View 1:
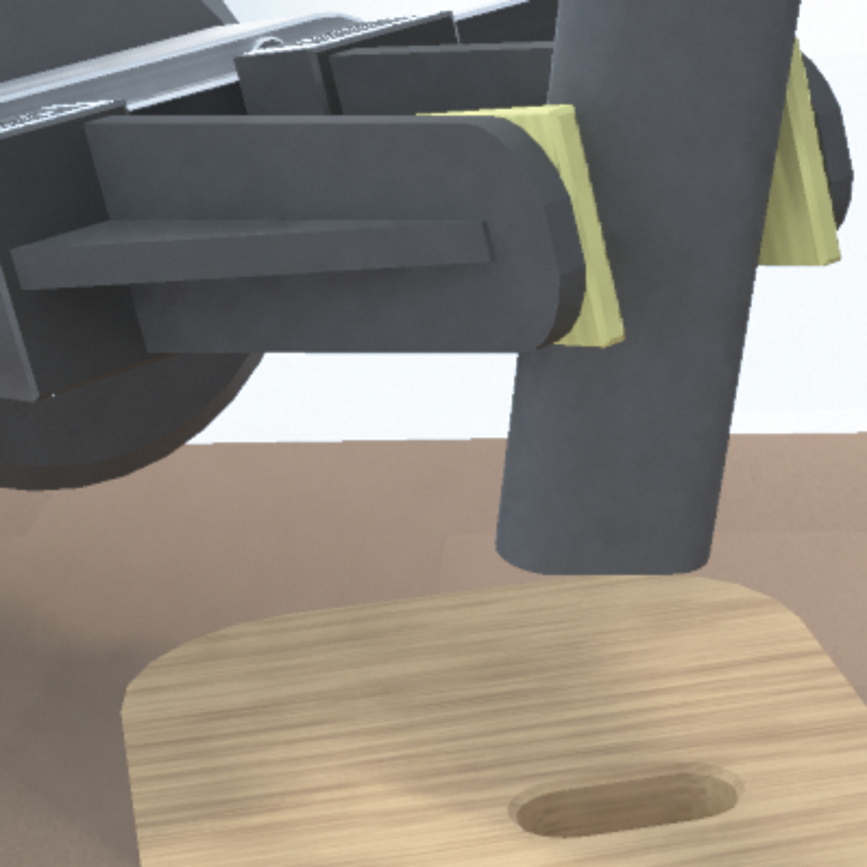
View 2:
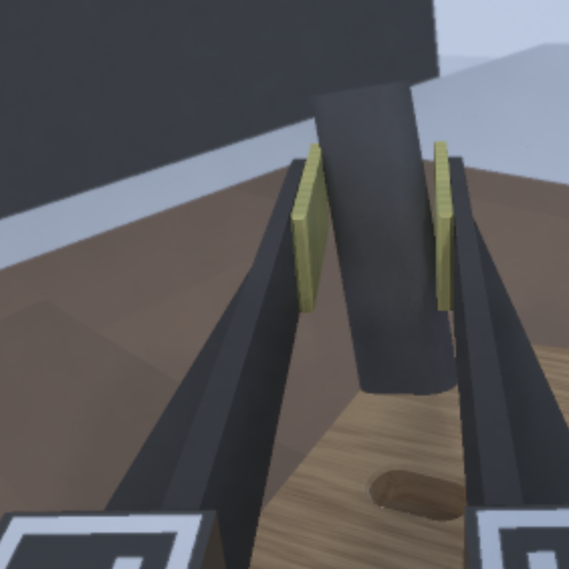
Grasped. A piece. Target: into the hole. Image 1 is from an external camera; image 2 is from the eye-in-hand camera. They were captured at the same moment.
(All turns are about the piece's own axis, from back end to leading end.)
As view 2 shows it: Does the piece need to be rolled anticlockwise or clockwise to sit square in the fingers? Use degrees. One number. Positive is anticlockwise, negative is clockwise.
24
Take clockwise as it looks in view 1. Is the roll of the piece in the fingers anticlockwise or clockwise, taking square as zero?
clockwise
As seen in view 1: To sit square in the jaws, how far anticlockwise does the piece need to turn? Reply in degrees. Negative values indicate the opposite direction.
24
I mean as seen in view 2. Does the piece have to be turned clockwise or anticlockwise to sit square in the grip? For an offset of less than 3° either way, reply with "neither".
anticlockwise
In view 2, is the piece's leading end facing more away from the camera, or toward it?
away
